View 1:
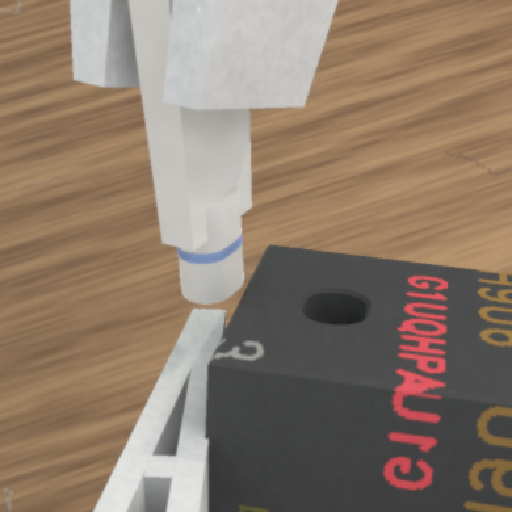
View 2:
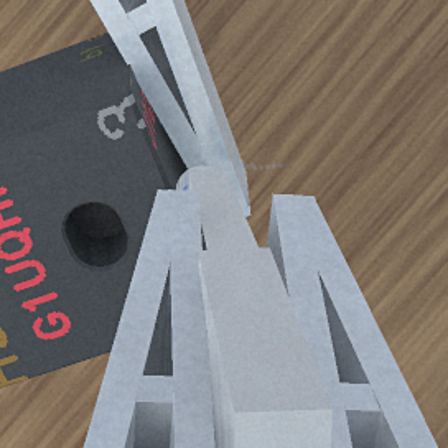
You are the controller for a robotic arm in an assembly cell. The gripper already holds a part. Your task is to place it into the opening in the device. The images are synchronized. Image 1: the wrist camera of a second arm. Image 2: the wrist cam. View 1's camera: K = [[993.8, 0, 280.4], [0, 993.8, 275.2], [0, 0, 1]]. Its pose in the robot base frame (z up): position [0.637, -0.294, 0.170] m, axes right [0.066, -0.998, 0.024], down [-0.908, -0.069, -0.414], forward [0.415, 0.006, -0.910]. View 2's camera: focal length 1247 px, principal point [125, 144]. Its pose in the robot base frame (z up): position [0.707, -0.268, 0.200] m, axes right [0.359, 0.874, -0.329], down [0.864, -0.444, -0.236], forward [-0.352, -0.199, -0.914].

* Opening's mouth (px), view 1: [335, 305]
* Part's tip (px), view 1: [213, 287]
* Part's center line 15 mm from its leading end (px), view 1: [200, 127]
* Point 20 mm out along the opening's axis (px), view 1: [356, 79]
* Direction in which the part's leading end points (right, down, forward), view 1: [0.03, 0.87, 0.49]
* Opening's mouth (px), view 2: [96, 236]
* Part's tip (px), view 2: [201, 196]
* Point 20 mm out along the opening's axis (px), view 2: [90, 353]
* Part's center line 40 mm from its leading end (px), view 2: [253, 395]
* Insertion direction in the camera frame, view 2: [0.00, -0.40, 0.91]
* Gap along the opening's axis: 1 mm
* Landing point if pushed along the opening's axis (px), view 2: [200, 193]
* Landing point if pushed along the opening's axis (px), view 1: [213, 293]
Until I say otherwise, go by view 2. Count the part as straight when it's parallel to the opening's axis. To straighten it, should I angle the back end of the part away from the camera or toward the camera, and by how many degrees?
Away from the camera, 8 degrees
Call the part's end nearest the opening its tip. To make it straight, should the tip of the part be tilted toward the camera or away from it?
The tip should be tilted 8° toward the camera.
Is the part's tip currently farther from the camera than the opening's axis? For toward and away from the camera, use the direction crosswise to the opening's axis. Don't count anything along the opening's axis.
No
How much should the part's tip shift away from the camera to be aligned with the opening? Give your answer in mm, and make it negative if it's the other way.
4
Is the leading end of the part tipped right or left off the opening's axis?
Left
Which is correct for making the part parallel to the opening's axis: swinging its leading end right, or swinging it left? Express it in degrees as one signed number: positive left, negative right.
-2
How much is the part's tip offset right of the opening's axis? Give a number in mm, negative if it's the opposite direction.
10
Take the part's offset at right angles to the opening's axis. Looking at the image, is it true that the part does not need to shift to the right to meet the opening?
Yes
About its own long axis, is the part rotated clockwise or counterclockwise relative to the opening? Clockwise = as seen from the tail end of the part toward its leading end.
Clockwise
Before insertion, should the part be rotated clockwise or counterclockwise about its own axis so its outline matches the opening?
Counterclockwise
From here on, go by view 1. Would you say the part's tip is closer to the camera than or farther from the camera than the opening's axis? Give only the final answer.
Farther
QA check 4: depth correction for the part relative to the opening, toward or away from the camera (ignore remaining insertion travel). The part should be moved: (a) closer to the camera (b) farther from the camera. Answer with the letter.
a
